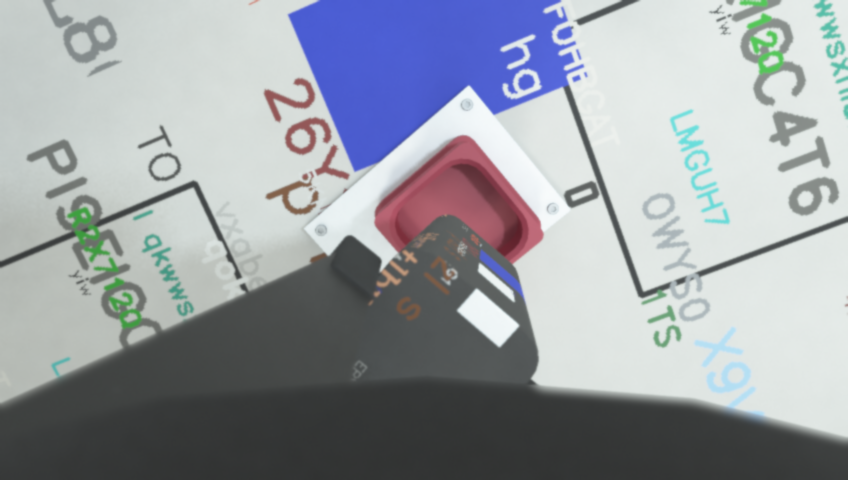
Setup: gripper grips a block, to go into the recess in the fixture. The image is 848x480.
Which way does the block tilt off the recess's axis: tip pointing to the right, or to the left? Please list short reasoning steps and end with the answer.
Tip at (451, 280)
50 mm back along its center line: (438, 316)
If it were straight, that would be at (453, 333)
The difference has a component of 14.7 px to the left
At about 4.19 px/mm, that's 14.7 / 4.19 = 3.5 mm
Its rear end leans asin(3.5 / 50) = 4° that way, so its tip points to the right
So: right
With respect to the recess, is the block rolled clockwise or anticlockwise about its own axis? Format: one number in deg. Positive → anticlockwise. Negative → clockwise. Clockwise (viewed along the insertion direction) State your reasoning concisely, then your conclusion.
Across its tip, its midline runs from (411, 246) to (491, 315)
Matched to the recess, that would run from (417, 240) to (485, 321)
So it's rolled about 9° anticlockwise
So: 9
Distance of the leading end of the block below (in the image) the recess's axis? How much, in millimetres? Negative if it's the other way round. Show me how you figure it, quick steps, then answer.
Tip at (451, 280), recess at (458, 228)
Gap along the axis ≈ 44.9 mm
Pushed straight in, it lands at (449, 251)
Its miss has a component of 22.7 px toward the bottom of the picture
Scale that way ≈ 2.58 px/mm
Offset = 22.7 / 2.58 = 8.8 mm
So: 8.8
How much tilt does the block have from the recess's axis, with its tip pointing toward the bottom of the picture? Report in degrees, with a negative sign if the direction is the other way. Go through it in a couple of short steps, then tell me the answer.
Tip at (451, 280)
50 mm back along its center line: (438, 316)
If it were straight, that would be at (453, 333)
The difference has a component of 16.3 px toward the top of the picture
At about 4.01 px/mm, that's 16.3 / 4.01 = 4.1 mm
Its rear end leans asin(4.1 / 50) = 5° that way, so its tip points toward the bottom of the picture
So: 5
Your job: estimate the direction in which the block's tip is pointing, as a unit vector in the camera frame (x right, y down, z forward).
[0.10, -0.11, 0.99]
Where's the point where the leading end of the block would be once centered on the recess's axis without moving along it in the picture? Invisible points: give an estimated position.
(462, 253)
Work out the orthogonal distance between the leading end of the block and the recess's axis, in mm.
9.4
